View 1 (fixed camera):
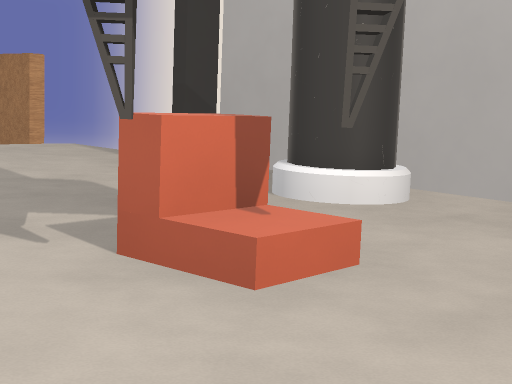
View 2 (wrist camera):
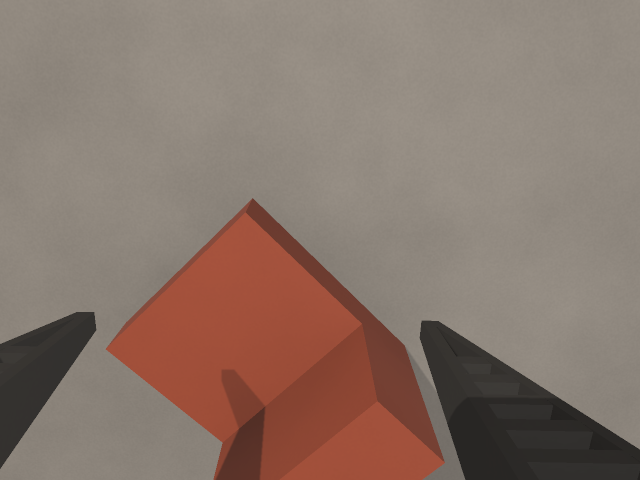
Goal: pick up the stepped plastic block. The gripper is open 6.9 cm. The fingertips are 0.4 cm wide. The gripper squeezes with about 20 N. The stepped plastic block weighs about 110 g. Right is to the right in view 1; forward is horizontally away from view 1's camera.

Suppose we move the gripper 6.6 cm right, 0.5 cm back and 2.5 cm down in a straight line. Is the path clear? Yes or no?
Yes
